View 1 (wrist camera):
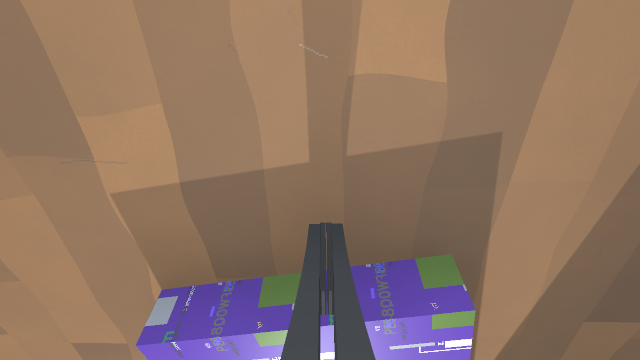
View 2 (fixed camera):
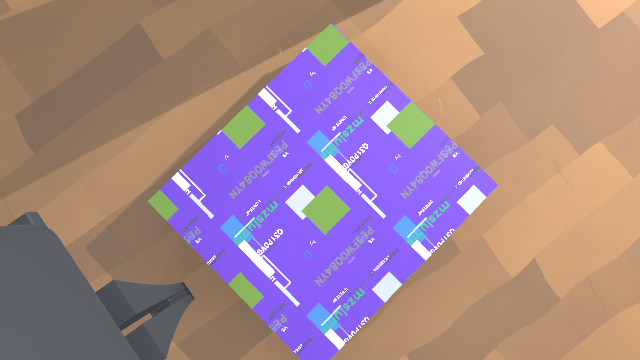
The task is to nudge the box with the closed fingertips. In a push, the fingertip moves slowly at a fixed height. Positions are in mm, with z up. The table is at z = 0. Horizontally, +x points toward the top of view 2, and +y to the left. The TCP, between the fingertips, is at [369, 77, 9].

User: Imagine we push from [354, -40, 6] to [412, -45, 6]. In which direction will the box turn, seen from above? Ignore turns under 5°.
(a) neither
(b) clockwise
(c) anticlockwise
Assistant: c
